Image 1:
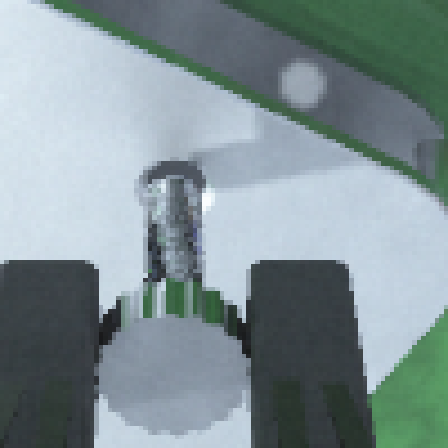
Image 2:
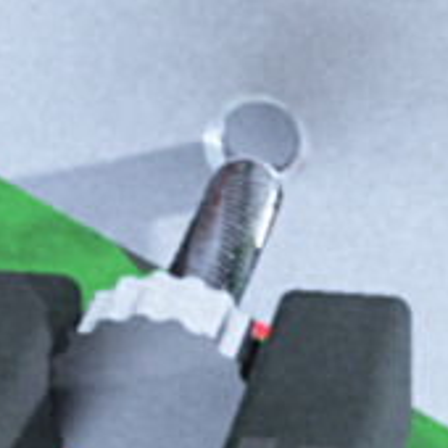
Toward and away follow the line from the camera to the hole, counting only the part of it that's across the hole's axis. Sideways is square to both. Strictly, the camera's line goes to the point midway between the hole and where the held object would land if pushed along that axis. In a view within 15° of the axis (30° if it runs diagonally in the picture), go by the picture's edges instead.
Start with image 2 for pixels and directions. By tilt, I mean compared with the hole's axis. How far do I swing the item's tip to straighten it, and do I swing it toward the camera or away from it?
5°, away from the camera
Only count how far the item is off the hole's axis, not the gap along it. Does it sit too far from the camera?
Yes.
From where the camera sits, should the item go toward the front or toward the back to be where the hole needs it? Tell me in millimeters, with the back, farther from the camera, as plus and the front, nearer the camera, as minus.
-1.9 mm
